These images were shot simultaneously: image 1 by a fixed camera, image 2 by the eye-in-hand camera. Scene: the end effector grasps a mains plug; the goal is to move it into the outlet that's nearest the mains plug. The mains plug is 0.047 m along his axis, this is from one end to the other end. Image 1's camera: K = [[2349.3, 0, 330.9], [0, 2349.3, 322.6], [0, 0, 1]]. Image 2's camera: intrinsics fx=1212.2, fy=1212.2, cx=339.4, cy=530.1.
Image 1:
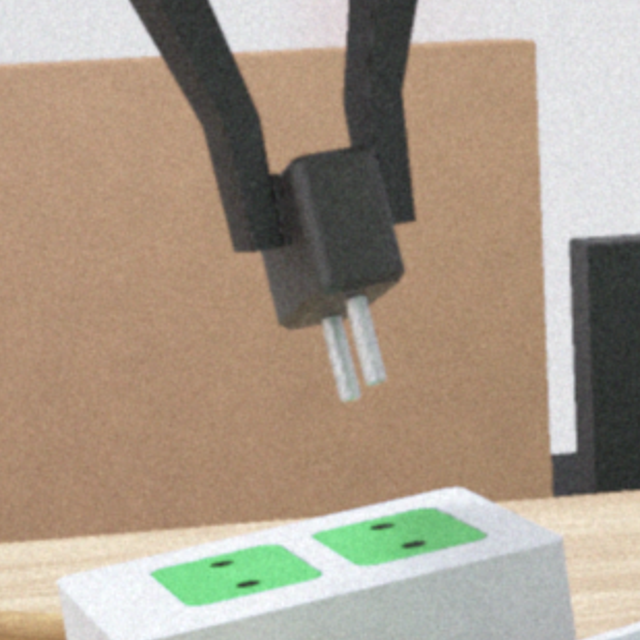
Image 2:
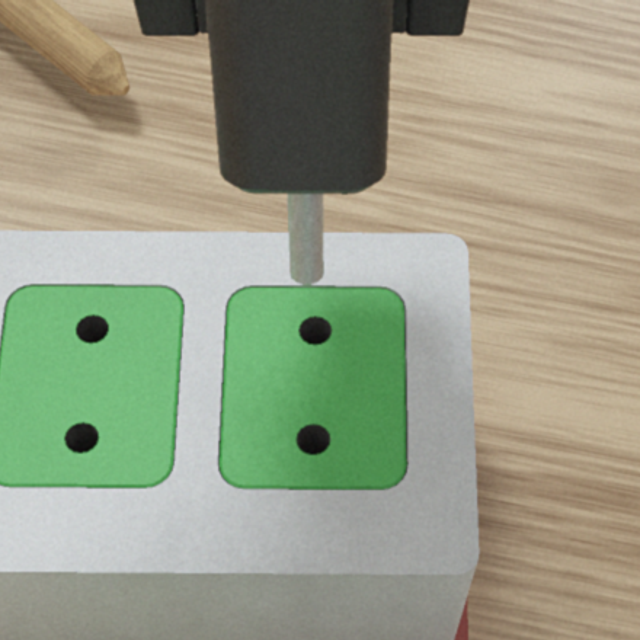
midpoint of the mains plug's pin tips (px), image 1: x=363, y=392
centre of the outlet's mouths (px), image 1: x=397, y=535
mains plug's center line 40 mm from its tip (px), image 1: x=317, y=206
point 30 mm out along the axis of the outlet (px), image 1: x=376, y=392
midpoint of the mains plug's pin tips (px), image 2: x=308, y=232
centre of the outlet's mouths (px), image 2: x=314, y=384
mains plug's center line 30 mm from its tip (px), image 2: x=303, y=14
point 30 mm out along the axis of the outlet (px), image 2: x=309, y=273
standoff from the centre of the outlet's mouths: 29.3 mm
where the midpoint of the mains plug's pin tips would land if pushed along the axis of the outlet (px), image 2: x=312, y=344
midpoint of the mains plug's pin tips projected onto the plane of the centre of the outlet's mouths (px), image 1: x=384, y=529
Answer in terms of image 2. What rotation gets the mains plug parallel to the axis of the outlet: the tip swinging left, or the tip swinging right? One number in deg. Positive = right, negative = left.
1
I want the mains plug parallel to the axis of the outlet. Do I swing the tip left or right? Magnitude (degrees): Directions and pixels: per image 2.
right, 1°
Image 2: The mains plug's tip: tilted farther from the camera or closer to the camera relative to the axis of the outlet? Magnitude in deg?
closer, 18°
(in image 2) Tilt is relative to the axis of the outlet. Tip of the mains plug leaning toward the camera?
Yes
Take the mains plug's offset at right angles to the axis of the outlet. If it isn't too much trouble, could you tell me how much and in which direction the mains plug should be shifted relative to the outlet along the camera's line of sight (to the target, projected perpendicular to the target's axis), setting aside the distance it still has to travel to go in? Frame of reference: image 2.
6.9 mm toward the camera
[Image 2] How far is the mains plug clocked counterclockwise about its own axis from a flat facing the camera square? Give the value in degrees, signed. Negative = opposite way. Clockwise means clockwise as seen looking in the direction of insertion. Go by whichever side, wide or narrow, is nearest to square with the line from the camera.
-2
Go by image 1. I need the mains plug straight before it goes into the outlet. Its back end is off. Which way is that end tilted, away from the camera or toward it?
Away from the camera.
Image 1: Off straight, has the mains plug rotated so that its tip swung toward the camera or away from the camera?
Toward the camera
